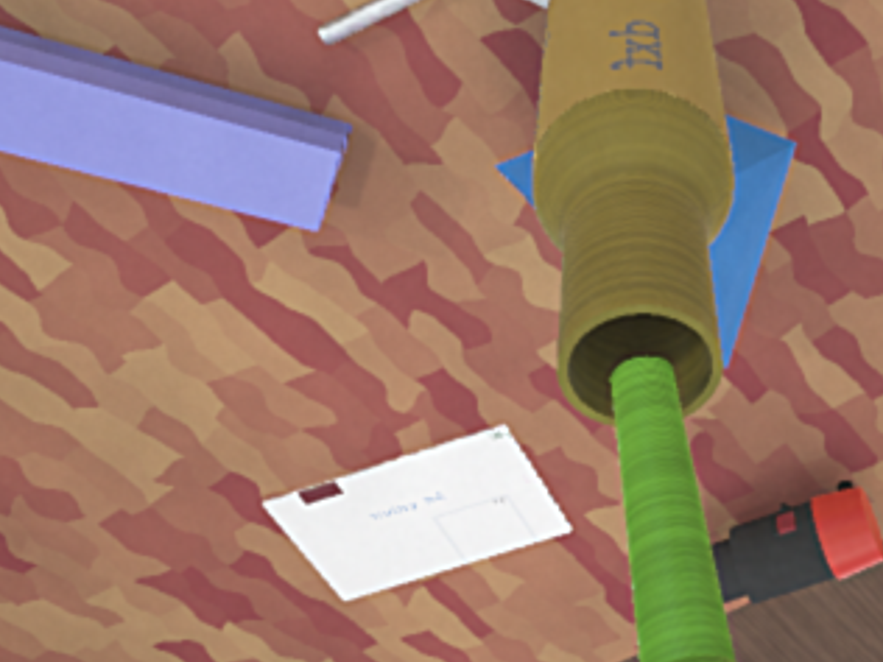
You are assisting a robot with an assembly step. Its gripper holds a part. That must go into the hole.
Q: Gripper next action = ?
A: Tilt the part's tail end 5.7° left and 10.5° toward the camera, pivoting on its tip. Then guide it straight in.
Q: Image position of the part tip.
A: (642, 376)
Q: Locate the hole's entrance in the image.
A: (640, 369)
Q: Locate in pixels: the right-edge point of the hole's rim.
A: (712, 365)
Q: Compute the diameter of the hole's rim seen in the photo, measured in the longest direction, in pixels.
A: 145 px
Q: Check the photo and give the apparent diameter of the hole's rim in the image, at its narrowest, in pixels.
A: 107 px
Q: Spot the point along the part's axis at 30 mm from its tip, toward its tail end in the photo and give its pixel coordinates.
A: (678, 608)
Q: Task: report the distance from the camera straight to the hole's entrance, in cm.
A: 15.4 cm
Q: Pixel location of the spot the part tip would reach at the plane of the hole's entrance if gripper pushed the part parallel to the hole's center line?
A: (641, 359)
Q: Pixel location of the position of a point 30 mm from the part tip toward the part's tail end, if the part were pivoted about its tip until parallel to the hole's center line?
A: (650, 582)
